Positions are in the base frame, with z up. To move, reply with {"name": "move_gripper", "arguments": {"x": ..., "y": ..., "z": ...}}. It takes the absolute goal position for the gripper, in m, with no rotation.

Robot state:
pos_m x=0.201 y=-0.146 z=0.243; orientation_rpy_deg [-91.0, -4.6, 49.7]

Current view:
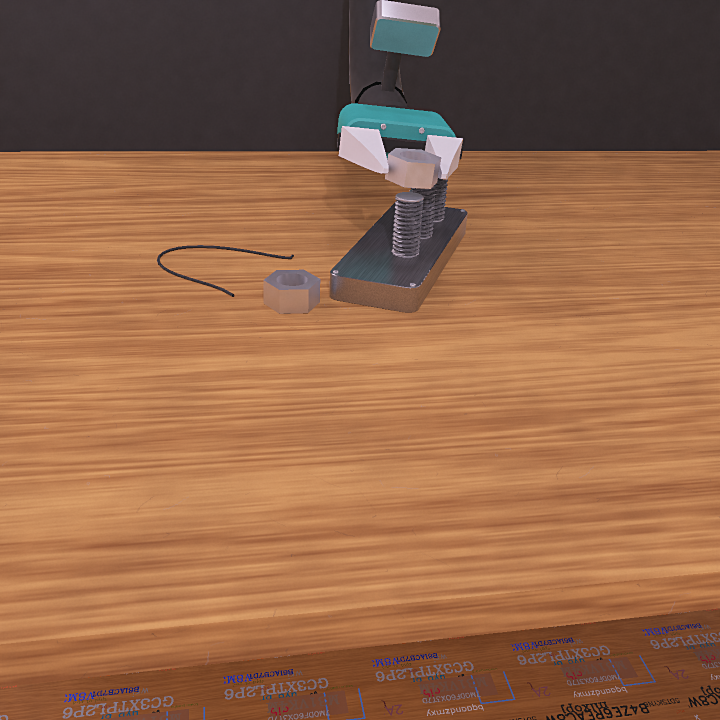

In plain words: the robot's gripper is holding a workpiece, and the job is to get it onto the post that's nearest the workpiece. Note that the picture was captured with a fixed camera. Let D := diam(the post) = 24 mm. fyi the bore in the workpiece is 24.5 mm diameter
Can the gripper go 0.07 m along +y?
{"name": "move_gripper", "arguments": {"x": 0.201, "y": -0.076, "z": 0.243}}
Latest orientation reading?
[-91.0, -4.6, 49.7]
